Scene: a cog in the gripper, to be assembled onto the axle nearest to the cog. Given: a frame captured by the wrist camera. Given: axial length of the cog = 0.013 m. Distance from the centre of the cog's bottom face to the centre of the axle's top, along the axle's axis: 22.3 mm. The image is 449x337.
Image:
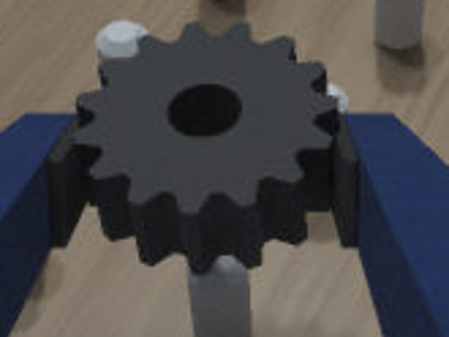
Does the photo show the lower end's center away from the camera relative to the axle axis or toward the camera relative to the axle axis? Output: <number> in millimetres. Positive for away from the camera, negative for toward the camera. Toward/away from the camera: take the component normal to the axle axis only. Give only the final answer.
-3

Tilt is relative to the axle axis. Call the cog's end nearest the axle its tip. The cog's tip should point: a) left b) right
a

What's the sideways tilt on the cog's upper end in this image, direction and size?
Left, 2°
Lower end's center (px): [213, 173]
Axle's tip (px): [216, 258]
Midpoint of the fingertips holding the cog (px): [209, 150]
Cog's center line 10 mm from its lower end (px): [206, 124]
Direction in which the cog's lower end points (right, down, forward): [0.07, 0.68, 0.73]
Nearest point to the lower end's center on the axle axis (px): [208, 160]
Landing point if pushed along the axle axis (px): [220, 271]
